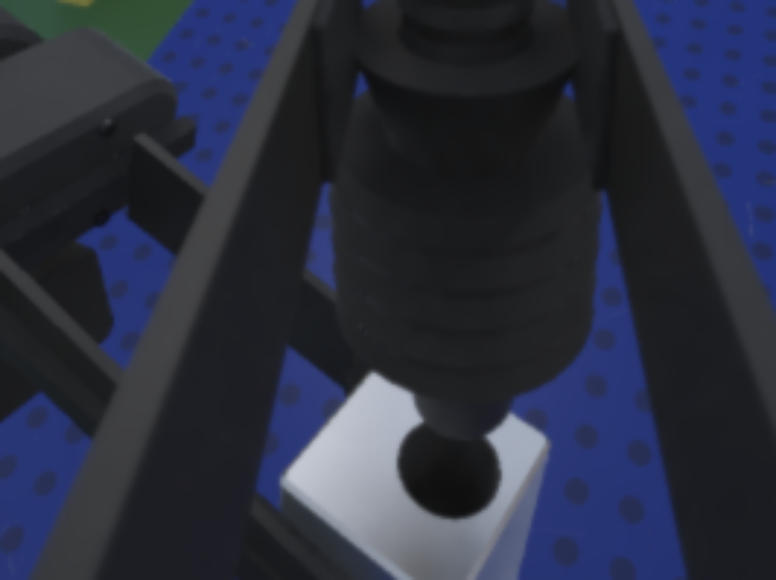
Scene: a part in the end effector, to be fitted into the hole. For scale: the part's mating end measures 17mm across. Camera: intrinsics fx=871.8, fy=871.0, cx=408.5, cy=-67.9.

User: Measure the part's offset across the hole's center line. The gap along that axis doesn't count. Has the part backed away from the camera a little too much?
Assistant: No
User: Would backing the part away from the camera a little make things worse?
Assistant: No
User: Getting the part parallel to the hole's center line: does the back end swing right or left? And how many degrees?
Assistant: right, 7 deg
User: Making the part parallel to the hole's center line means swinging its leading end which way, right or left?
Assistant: left
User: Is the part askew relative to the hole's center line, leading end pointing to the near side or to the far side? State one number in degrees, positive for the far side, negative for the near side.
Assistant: -1
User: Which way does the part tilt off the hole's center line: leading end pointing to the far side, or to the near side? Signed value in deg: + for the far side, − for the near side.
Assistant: -1
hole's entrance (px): (449, 465)
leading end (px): (462, 396)
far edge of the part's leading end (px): (469, 358)
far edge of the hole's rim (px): (457, 421)
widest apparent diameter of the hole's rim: 102 px
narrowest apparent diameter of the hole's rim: 91 px
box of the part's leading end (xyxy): [415, 357, 510, 439]
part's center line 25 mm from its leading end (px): (463, 282)
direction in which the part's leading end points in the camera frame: [0.02, 0.93, 0.38]
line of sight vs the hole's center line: 35 deg
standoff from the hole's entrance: 19.4 mm
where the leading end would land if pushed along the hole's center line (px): (449, 470)
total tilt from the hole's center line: 7 deg
